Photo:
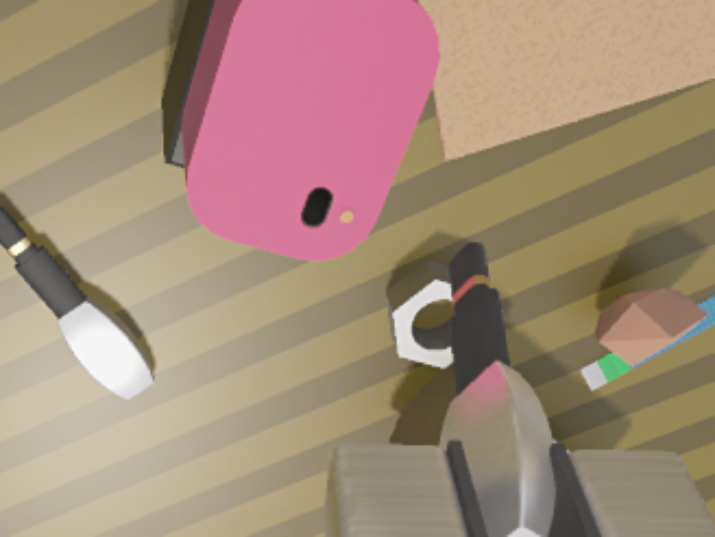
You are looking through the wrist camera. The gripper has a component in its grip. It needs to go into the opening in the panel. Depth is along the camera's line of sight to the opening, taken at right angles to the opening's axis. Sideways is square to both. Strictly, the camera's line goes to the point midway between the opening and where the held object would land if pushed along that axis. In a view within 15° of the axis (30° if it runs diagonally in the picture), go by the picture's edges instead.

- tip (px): (466, 258)
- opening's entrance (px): (316, 207)
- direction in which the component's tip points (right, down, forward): [0.09, -0.73, 0.68]
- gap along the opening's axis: 29.0 mm
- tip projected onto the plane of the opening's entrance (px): (423, 175)
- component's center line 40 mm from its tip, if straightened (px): (554, 425)
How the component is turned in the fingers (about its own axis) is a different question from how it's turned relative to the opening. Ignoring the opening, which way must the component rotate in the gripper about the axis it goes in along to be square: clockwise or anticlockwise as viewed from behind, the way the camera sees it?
anticlockwise
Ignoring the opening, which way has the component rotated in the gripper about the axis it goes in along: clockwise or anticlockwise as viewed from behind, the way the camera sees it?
clockwise
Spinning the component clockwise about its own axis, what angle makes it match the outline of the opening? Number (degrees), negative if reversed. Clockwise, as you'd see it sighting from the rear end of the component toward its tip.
-15
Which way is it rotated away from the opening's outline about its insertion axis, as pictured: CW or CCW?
CW
